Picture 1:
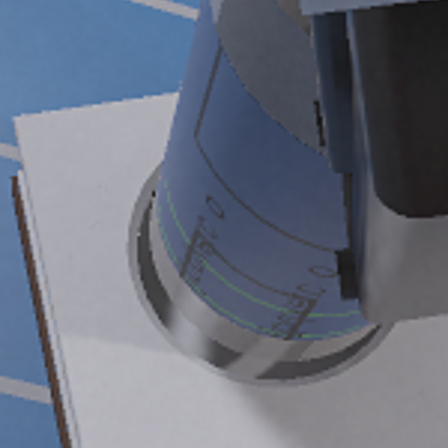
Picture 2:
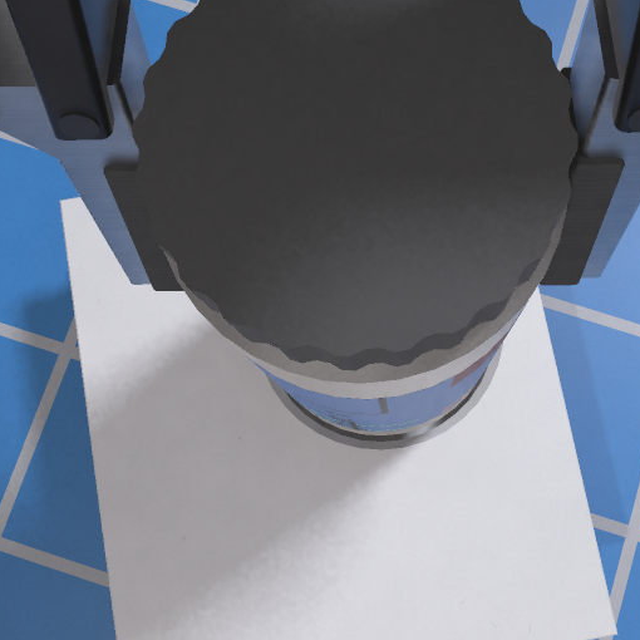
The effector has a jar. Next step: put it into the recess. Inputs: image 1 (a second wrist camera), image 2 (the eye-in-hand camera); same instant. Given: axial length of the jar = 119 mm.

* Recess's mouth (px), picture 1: (274, 245)
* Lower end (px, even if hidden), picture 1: (281, 235)
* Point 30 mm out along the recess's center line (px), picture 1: (302, 182)
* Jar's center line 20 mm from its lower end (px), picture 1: (302, 196)
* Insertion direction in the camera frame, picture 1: [-0.26, 0.47, 0.84]
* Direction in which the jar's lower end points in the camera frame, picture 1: [-0.28, 0.44, 0.85]
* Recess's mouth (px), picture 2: (380, 324)
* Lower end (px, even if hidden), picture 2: (380, 322)
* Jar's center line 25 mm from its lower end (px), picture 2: (377, 300)
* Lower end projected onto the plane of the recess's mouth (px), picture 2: (380, 326)
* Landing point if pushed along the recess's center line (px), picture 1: (276, 245)

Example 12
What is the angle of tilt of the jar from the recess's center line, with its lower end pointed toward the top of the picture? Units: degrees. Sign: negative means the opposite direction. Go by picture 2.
1.0

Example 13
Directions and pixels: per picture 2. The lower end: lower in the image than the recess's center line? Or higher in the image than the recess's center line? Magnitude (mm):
0.5 mm lower

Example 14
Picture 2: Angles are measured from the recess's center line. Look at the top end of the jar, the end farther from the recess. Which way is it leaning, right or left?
Left

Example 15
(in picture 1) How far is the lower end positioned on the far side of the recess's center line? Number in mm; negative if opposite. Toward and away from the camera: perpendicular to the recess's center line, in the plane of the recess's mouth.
0.2
